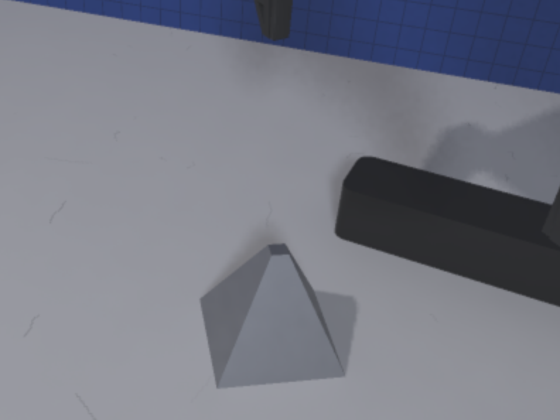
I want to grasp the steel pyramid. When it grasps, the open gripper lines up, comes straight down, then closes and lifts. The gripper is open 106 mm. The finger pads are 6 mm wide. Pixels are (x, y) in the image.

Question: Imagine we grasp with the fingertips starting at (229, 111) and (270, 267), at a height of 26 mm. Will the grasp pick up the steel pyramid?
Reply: No
